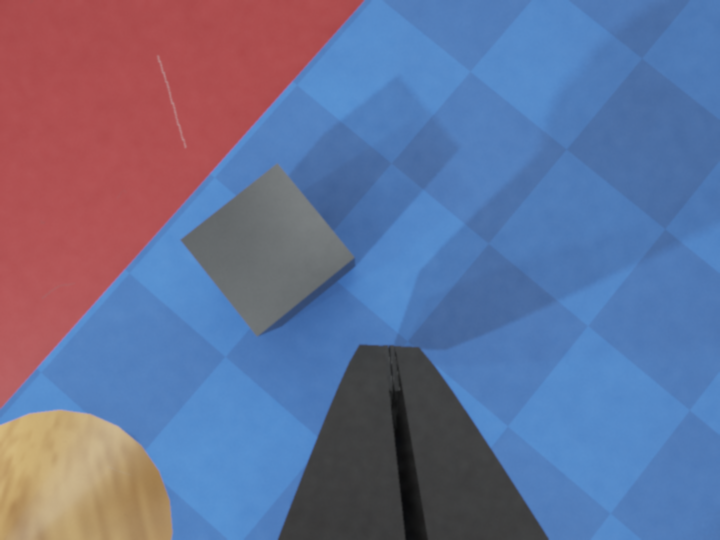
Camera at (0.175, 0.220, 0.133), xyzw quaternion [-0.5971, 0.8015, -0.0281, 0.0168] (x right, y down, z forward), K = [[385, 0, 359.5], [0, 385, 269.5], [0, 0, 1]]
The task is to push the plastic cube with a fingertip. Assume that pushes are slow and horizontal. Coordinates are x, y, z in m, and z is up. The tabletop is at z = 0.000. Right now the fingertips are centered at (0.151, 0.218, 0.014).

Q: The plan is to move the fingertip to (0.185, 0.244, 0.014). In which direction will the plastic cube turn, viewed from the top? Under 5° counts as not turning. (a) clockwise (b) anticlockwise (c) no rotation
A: a

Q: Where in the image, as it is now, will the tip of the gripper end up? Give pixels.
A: (273, 285)

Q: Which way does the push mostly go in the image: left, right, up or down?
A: left
